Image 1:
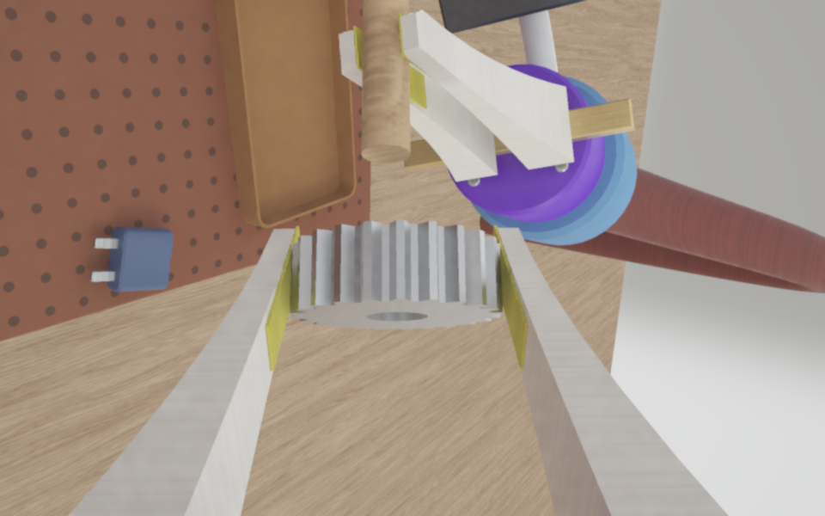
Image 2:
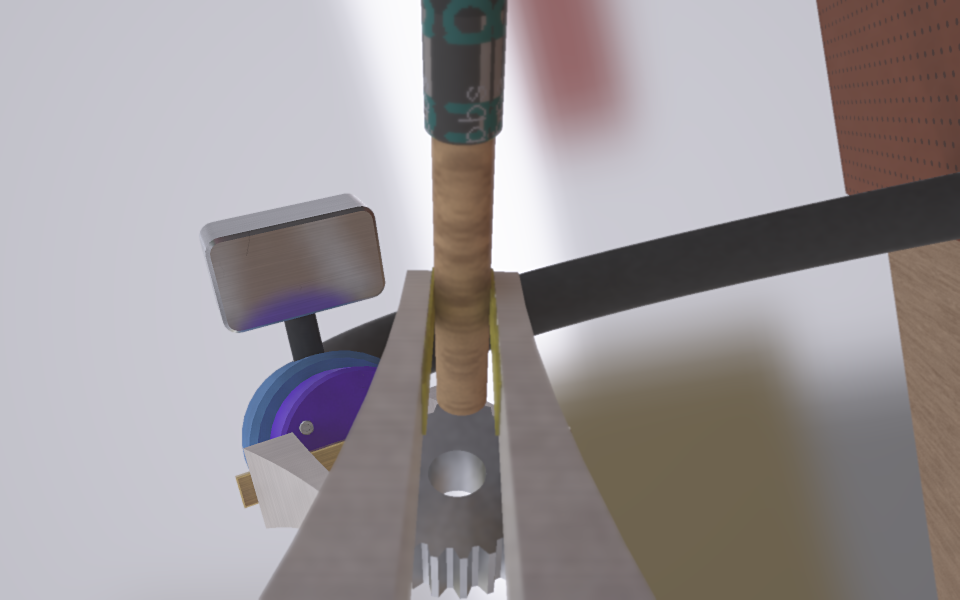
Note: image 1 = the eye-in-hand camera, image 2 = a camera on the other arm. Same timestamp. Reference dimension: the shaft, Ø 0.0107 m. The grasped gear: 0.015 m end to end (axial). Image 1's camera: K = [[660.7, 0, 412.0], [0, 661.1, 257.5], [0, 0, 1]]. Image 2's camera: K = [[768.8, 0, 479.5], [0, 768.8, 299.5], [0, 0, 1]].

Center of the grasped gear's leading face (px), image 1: [396, 249]
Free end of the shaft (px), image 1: [386, 154]
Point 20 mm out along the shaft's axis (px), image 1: [386, 242]
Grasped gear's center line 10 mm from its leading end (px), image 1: [396, 295]
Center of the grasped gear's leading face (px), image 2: [457, 472]
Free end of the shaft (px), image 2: [461, 397]
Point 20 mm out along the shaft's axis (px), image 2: [461, 459]
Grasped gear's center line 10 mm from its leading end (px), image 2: [457, 500]
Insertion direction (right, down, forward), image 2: [0.02, -0.79, -0.61]
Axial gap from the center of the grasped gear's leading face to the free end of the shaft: 20.9 mm
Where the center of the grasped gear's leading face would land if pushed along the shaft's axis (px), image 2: [457, 407]
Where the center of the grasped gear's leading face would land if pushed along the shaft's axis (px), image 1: [396, 158]
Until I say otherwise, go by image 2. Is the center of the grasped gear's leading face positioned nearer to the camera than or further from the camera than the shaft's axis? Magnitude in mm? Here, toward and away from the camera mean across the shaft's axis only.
3.0 mm nearer
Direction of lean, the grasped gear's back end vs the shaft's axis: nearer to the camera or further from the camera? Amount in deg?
0°
